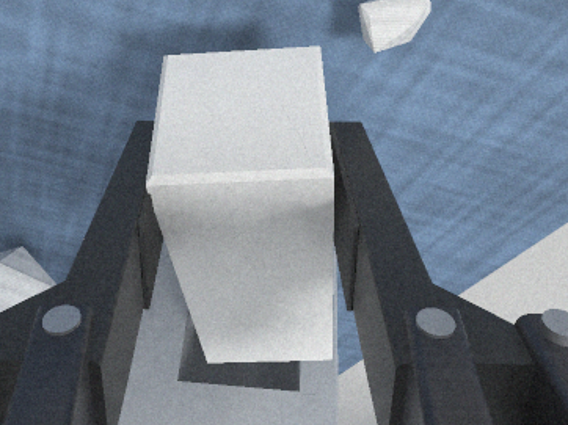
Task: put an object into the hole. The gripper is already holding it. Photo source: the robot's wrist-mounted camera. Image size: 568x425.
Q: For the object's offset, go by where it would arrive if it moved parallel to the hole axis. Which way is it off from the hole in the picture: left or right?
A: Right

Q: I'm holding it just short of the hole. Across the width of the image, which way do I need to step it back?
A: To the left.

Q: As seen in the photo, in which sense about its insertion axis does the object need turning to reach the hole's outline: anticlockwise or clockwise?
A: clockwise

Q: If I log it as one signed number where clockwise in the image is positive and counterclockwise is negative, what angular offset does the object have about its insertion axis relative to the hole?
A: -5°

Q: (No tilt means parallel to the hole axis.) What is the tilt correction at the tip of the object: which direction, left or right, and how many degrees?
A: Left, 4°

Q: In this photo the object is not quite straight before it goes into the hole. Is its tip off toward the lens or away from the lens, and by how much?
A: Toward the lens, 2°

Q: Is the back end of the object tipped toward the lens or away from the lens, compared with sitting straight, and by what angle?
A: Away from the lens, 2°

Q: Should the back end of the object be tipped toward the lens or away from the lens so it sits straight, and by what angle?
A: Toward the lens, 2°

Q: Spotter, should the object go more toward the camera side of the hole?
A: Yes
